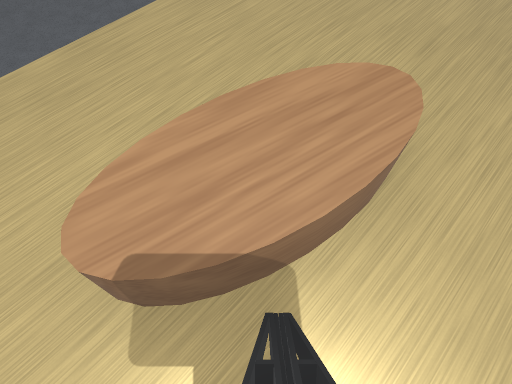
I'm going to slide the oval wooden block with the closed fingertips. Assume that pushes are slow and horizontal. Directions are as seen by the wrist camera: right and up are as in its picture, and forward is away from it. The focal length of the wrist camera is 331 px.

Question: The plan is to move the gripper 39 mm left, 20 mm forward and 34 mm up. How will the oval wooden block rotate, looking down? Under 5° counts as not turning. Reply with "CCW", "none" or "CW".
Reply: CW
